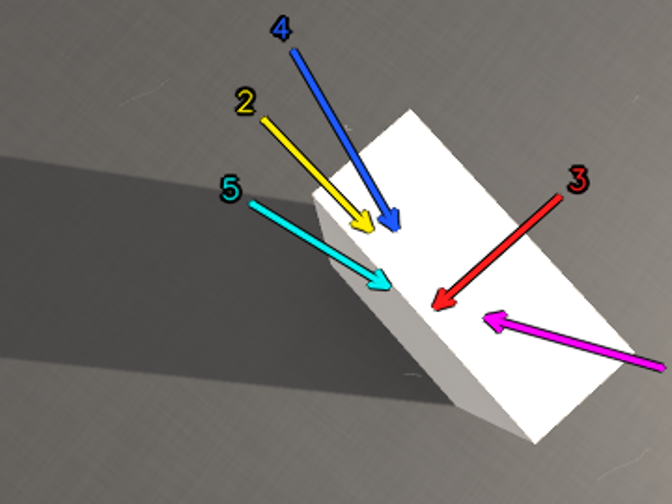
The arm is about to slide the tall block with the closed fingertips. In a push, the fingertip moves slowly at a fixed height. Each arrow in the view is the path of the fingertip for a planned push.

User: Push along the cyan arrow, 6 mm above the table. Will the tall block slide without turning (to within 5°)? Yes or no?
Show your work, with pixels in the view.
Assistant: The push goes from (251, 203) to (387, 286).
In the view, it goes mostly right.
The center of mass is at (439, 296). Projected to the push's height, it's at (423, 308).
The push's line passes through the center of mass.
Pushing right, through the center of mass, slides it with almost no turn.
Answer: Yes
